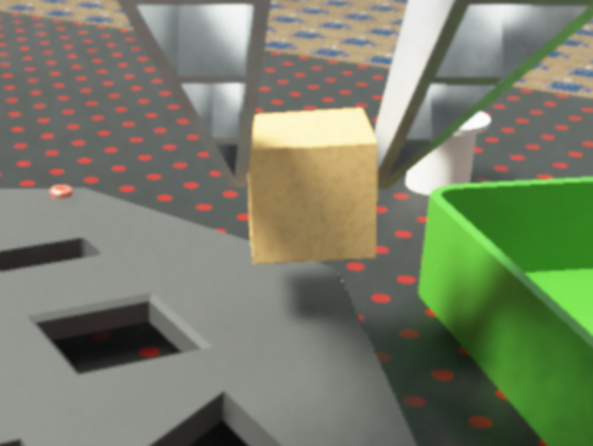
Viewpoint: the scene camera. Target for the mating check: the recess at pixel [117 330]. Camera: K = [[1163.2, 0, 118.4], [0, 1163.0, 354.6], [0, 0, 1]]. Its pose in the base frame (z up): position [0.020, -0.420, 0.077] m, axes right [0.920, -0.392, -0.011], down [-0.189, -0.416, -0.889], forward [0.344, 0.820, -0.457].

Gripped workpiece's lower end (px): [309, 240]
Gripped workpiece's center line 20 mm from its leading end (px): [308, 150]
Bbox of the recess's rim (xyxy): [34, 295, 204, 371]
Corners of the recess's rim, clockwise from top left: [34, 317], [149, 295], [204, 345], [80, 371]
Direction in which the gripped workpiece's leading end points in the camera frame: [0.08, 0.89, 0.44]
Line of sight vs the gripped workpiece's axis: 69°
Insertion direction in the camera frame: [0.01, 0.89, 0.46]
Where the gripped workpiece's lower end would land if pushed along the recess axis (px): [305, 300]
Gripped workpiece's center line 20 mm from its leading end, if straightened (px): [315, 150]
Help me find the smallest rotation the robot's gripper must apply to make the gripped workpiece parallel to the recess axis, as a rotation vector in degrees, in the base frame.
[2, 3, 0]
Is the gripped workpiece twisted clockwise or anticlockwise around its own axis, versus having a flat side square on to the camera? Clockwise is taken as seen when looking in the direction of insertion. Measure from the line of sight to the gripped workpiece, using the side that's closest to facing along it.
Anticlockwise
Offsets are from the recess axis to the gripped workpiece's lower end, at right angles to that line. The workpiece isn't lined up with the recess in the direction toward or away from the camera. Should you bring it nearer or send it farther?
Nearer
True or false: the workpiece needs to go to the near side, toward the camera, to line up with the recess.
True
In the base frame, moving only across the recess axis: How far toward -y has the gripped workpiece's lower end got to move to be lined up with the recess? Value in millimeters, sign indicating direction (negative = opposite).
-3.0
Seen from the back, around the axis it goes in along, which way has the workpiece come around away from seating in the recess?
Clockwise
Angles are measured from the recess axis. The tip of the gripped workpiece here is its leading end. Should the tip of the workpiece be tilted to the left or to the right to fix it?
The tip should be tilted to the left.
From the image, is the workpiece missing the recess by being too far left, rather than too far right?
No
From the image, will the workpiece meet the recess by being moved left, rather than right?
Yes
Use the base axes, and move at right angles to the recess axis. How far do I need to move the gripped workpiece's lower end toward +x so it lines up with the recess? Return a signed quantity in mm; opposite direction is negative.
-44.1
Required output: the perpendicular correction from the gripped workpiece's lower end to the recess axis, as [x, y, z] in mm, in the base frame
[-44.1, 3.0, 0.0]
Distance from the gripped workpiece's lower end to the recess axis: 44.2 mm
